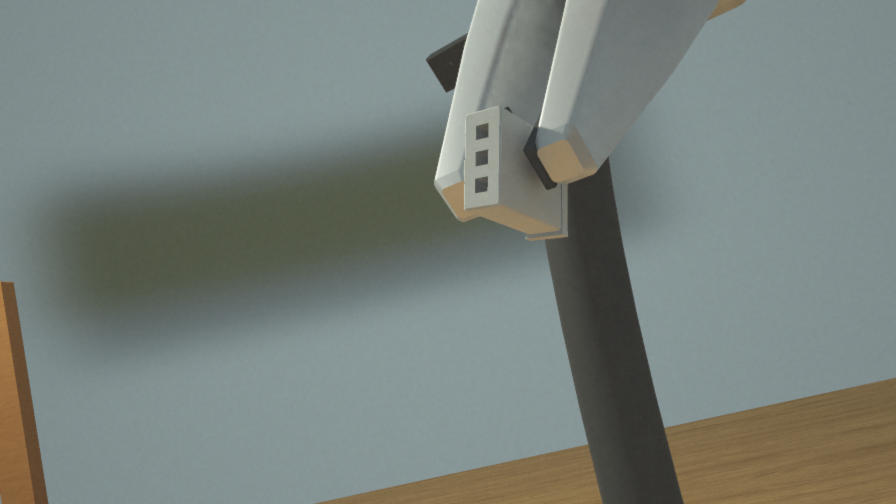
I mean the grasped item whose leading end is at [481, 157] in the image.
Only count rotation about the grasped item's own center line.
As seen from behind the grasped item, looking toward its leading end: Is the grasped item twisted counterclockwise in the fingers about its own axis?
Yes

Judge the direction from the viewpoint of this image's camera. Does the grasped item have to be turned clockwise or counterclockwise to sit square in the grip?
Counterclockwise

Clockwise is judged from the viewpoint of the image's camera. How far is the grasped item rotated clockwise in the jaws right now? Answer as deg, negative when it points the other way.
11
